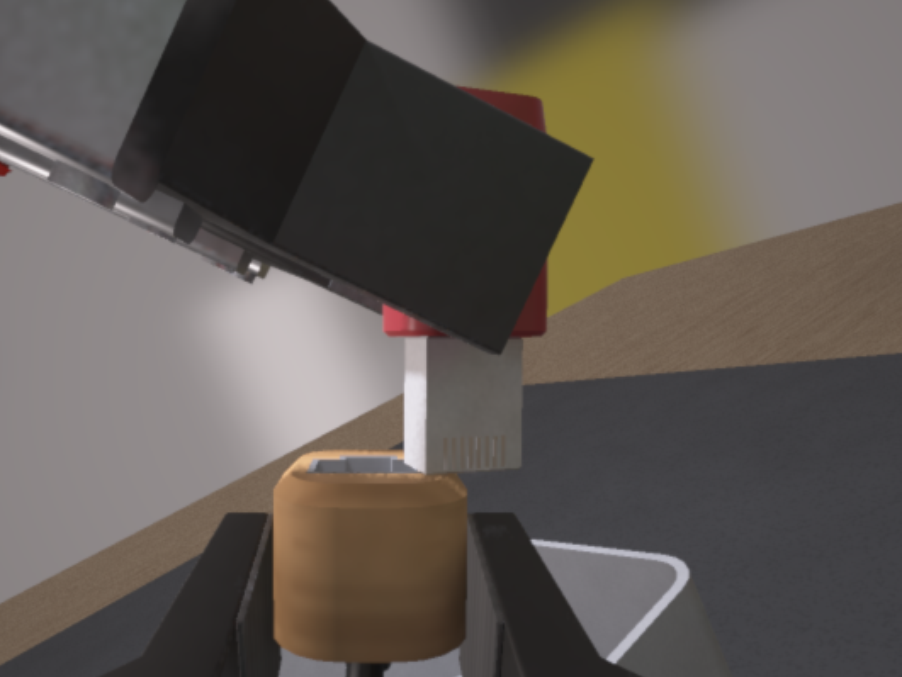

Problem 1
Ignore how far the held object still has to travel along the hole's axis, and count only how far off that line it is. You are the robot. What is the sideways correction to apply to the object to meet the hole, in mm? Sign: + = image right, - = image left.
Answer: -10.8 mm
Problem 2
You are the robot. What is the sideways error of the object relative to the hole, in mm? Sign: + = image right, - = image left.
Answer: +10.8 mm
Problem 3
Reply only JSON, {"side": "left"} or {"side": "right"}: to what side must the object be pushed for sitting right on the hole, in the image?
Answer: {"side": "left"}
